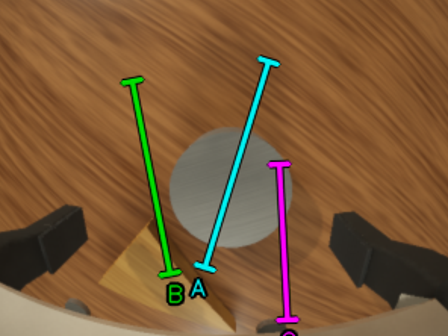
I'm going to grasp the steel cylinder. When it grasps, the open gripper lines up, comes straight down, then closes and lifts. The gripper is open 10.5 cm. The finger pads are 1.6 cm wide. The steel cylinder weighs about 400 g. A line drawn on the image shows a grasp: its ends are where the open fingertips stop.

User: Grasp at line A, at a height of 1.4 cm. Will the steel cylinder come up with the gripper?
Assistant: Yes.
